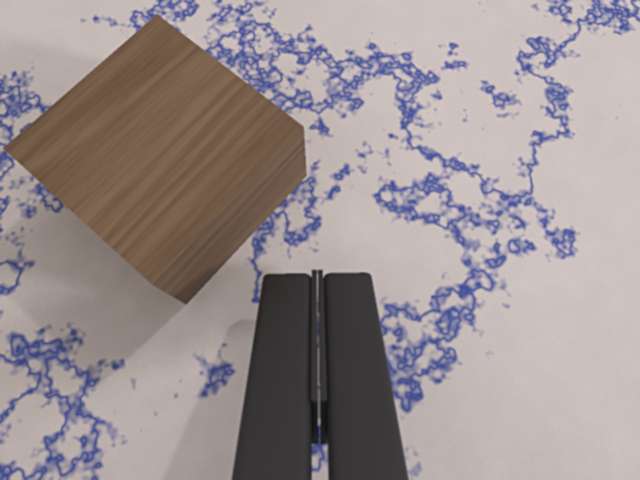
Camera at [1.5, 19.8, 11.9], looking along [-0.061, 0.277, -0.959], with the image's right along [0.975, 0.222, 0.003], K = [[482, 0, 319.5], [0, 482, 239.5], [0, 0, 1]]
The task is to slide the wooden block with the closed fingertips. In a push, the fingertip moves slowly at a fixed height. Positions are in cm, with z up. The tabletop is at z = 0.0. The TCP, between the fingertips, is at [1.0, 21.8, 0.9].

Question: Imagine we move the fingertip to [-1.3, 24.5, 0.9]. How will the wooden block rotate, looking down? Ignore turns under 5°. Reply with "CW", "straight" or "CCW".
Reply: CCW
